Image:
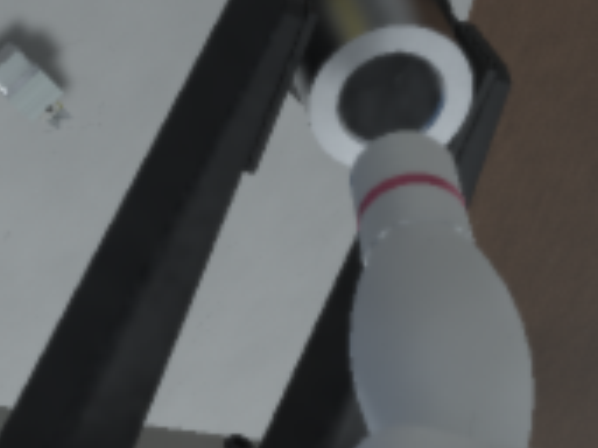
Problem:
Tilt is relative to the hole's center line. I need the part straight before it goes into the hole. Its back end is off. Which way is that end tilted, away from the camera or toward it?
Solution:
Toward the camera.

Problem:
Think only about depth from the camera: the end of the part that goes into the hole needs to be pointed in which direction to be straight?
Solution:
Toward the camera

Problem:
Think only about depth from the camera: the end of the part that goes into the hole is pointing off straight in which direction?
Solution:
Away from the camera

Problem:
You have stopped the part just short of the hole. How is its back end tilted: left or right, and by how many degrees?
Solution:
Left, 7°

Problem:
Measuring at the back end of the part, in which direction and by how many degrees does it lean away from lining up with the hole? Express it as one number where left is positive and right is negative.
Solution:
+7°

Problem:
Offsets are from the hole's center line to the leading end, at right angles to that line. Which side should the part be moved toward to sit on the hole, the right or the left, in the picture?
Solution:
right
